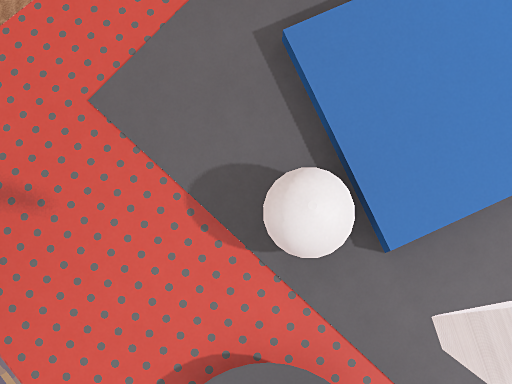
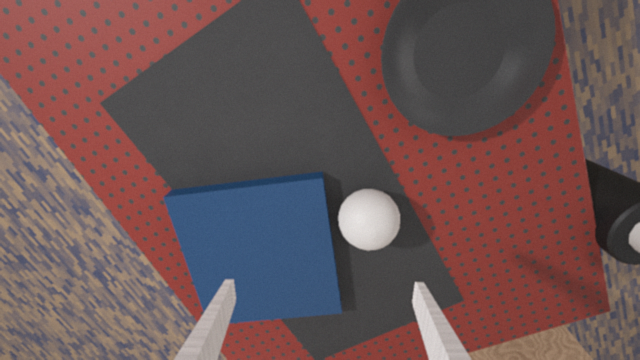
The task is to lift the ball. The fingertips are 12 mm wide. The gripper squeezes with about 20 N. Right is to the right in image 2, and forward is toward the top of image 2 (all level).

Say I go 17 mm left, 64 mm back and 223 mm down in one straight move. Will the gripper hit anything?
Yes.
